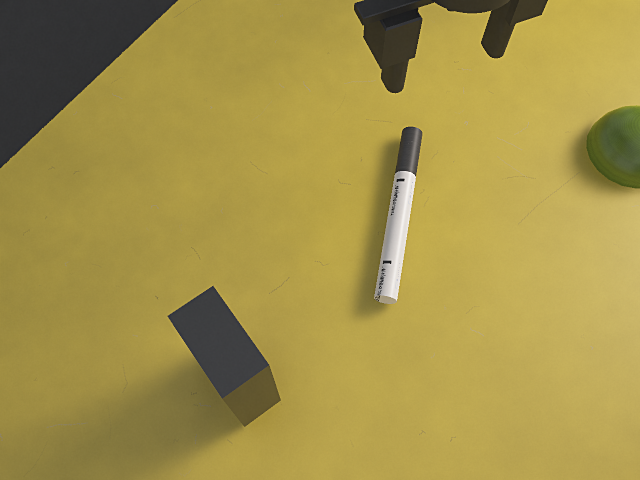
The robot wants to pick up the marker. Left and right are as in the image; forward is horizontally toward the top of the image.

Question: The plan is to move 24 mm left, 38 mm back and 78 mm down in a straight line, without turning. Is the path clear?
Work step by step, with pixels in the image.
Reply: Path of the gripper's tip: [443, 64] to [395, 176]
Height above the table: 103 mm to 25 mm
Nothing is in the way.
Answer: Yes.
